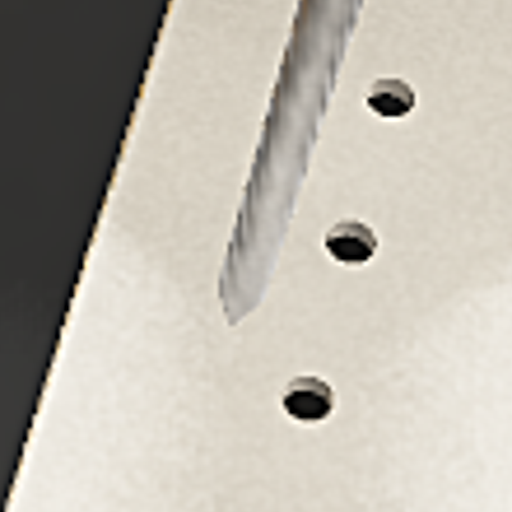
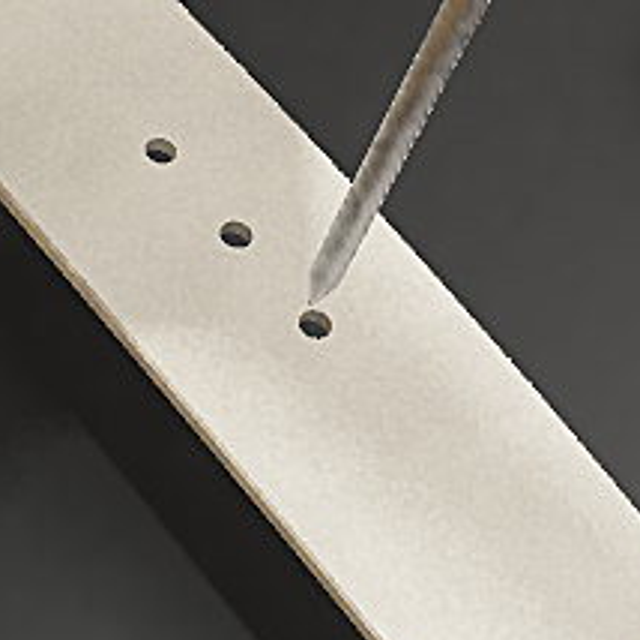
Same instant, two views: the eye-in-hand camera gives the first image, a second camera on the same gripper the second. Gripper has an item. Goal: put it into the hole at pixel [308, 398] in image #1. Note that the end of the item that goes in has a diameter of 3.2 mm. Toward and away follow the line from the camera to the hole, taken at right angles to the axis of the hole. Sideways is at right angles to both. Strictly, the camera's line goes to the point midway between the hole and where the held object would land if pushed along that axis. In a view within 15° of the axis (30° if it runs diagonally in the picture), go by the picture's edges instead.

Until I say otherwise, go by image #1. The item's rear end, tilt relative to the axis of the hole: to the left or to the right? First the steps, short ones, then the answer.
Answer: Tip at x=231, y=323
30 mm back along its center line: x=308, y=72
If it were straight, that would be at x=268, y=66
The difference has a component of 40.6 px to the right
At about 18.17 px/mm, that's 40.6 / 18.17 = 2.2 mm
Its rear end leans asin(2.2 / 30) = 4° that way, so its tip points to the left
Final answer: right
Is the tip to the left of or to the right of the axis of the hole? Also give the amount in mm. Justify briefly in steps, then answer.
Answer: Tip at x=231, y=323, hole at x=308, y=398
Gap along the axis ≈ 11.3 mm
Pushed straight in, it lands at x=220, y=400
Its miss has a component of 85.8 px to the left
Scale that way ≈ 14.2 px/mm
Offset = 85.8 / 14.2 = 6.0 mm
Final answer: 6.0 mm left
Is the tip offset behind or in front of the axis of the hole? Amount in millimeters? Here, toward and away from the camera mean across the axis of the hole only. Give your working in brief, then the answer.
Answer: Image #1: tip at x=231, y=323, hole at x=308, y=398
Image #2: tip at x=311, y=304, hole at x=315, y=324
Let g be the gap along the axis, d the offset away from image #1's camera, and s the offset to the right in image #1
s ≈ -6.0 mm
In image #1 it looks 3.9 mm out along the axis: 0.47 g + 0.88 d + 0.03 s = 3.9
In image #2 it looks -1.2 mm across the axis (right is positive): -0.91 d + 0.42 s = -1.2
Solving: g = 11.4 mm, d = -1.5 mm
Final answer: 1.5 mm in front
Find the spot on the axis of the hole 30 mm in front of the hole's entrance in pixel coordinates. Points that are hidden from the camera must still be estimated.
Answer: x=357, y=172
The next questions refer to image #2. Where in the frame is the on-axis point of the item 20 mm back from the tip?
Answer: x=375, y=177
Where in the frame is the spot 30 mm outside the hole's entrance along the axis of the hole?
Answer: x=394, y=154
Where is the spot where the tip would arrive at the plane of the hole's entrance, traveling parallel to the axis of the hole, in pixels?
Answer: x=285, y=362
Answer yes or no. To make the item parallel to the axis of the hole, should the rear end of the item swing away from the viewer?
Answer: no
